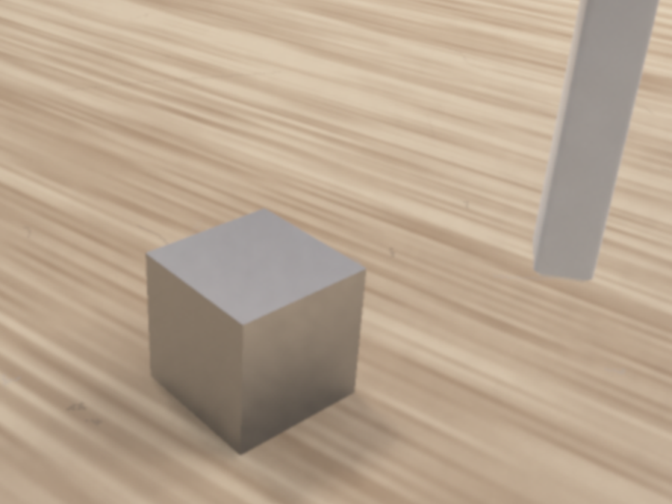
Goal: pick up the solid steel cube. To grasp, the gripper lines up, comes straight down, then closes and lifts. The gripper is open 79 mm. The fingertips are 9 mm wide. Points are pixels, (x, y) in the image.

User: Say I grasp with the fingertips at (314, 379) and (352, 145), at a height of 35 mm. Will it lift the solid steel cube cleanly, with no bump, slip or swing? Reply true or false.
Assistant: false
